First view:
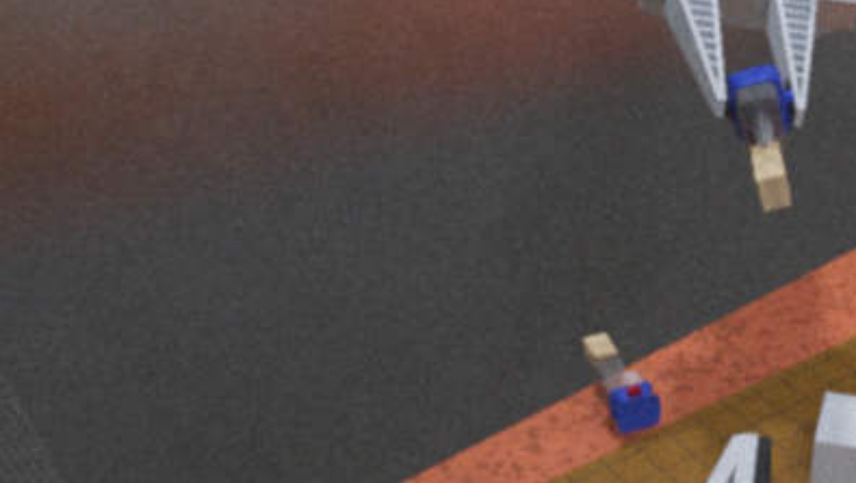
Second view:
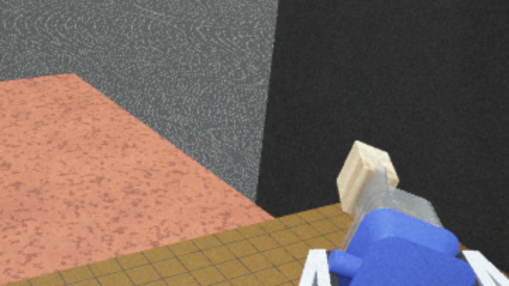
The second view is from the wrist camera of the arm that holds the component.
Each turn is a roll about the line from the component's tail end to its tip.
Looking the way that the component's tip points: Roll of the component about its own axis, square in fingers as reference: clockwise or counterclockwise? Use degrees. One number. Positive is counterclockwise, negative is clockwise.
-22
